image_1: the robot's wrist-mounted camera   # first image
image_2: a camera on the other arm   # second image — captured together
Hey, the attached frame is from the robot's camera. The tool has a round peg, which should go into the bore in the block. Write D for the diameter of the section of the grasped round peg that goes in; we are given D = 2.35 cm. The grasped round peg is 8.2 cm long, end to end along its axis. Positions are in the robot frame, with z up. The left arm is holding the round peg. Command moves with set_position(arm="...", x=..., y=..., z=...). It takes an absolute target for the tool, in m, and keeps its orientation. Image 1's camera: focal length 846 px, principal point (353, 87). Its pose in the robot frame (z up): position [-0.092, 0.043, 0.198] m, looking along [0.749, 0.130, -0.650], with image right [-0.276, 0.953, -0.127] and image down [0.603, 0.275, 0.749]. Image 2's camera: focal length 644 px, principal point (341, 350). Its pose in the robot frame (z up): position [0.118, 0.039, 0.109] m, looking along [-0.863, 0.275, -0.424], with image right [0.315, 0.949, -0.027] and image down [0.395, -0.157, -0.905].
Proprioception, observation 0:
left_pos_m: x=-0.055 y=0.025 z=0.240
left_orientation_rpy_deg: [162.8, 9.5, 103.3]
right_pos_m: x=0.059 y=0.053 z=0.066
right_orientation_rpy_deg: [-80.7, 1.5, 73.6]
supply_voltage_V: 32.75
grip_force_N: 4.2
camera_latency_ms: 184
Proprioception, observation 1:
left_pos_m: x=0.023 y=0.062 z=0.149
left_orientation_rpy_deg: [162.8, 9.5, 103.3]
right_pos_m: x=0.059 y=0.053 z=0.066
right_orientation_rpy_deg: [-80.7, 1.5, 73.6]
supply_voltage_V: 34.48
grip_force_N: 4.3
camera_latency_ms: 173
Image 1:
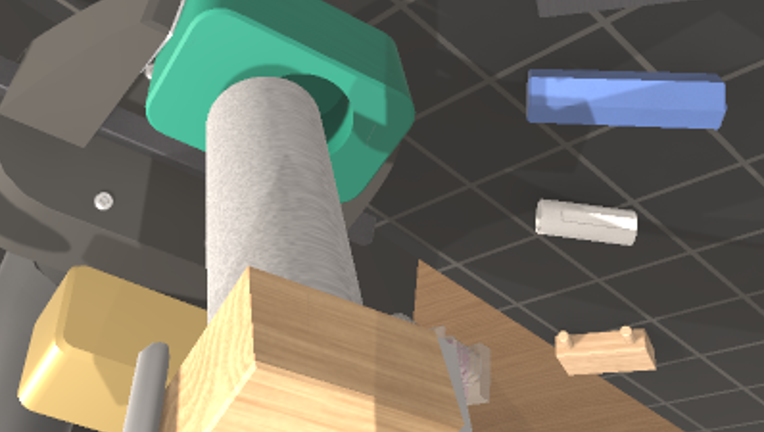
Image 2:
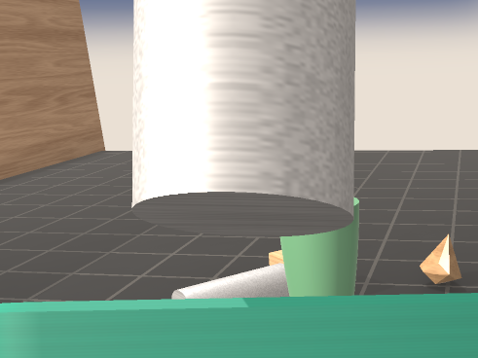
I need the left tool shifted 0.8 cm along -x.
set_position(arm="left", x=0.015, y=0.062, z=0.149)
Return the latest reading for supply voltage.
34.48 V
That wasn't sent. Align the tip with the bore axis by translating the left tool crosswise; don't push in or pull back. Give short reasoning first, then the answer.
Now at x=0.023 y=0.062 z=0.149
Move by x=0.003 y=0.009 z=0.000
x: 0.023 + 0.003 = 0.026
y: 0.062 + 0.009 = 0.071
z: 0.149 + 0.000 = 0.149
Final answer: set_position(arm="left", x=0.026, y=0.071, z=0.149)
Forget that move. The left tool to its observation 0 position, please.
set_position(arm="left", x=-0.055, y=0.025, z=0.240)
